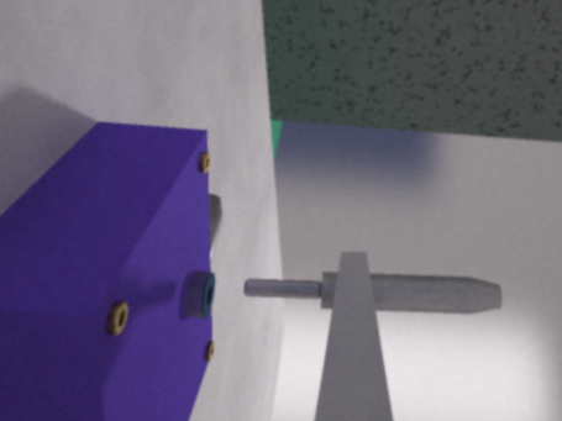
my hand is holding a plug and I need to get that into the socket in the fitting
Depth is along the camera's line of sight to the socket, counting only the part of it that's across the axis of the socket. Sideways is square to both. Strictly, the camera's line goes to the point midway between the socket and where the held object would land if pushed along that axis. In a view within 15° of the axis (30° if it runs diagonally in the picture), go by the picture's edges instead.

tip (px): (244, 287)
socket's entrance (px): (209, 295)
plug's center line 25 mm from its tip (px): (351, 291)
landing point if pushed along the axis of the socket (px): (210, 284)
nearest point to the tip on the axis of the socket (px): (243, 298)
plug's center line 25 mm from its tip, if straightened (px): (351, 296)
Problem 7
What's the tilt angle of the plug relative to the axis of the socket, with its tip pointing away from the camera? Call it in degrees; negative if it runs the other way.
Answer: -1
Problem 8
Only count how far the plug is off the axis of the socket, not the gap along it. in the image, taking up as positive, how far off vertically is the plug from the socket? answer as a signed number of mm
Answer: +2.3 mm
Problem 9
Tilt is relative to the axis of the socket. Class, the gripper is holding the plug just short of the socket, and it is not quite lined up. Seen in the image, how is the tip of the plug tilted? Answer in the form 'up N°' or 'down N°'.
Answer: down 3°
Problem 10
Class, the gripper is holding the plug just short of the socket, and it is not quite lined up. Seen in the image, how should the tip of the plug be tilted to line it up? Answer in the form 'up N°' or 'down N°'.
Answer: up 3°
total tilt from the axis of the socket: 3°
